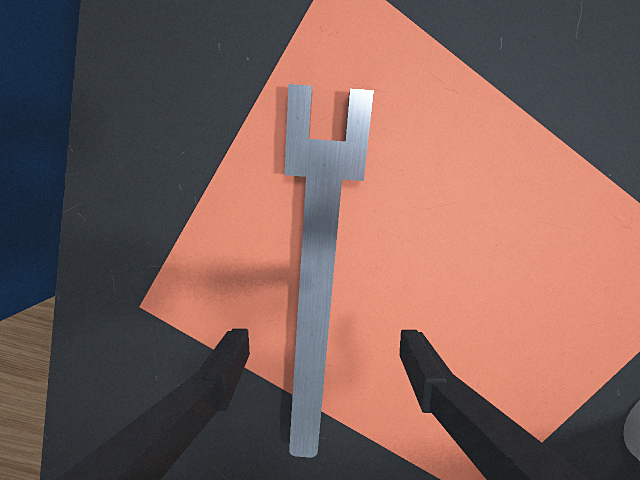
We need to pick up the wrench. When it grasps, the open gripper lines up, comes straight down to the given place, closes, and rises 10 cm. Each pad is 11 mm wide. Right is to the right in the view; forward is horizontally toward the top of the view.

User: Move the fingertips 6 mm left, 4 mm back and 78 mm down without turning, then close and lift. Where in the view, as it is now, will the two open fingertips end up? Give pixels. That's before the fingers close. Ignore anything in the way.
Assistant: (269, 282) and (363, 283)

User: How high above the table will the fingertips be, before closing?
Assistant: 13 mm

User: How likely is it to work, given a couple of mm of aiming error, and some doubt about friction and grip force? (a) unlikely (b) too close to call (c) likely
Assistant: b

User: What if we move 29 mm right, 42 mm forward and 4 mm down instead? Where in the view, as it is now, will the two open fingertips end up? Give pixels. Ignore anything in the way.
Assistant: (314, 247) and (473, 247)

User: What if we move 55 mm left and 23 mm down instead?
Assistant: (155, 315) and (282, 316)

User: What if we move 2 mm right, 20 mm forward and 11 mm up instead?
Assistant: (244, 312) and (416, 313)
